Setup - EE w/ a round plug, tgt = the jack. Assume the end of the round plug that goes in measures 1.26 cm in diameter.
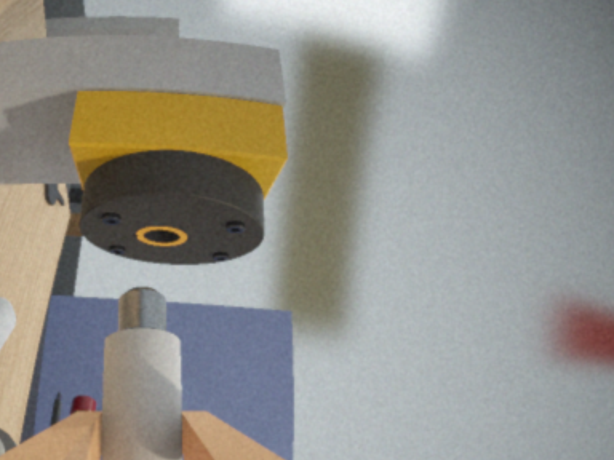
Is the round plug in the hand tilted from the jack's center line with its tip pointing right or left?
Left
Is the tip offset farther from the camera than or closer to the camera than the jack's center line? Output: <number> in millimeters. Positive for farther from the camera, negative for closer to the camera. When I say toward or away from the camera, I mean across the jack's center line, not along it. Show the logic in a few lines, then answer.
Tip at [142, 294], jack at [161, 236]
Gap along the axis ≈ 29.5 mm
Pushed straight in, it lands at [149, 195]
Its miss has a component of 39.4 px closer to the camera
Scale that way ≈ 1.27 px/mm
Offset = 39.4 / 1.27 = 31.0 mm
Final answer: -31.0
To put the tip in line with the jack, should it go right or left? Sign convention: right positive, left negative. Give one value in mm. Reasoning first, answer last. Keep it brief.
Tip at [142, 294], jack at [161, 236]
Gap along the axis ≈ 29.5 mm
Pushed straight in, it lands at [149, 195]
Its miss has a component of 15.0 px left
Scale that way ≈ 3.13 px/mm
Offset = 15.0 / 3.13 = 4.8 mm
Final answer: 4.8
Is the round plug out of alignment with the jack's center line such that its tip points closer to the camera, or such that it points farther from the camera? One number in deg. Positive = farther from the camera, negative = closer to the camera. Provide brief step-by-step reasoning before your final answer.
If it were straight, the round plug would be seen about 76° from end-on
It's seen about 62° from end-on
Its back end leans 76 - 62 = 14° closer to the camera, so its tip points farther from the camera
Final answer: 14
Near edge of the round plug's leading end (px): [142, 286]
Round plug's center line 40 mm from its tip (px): [141, 445]
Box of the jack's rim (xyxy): [143, 229, 180, 243]
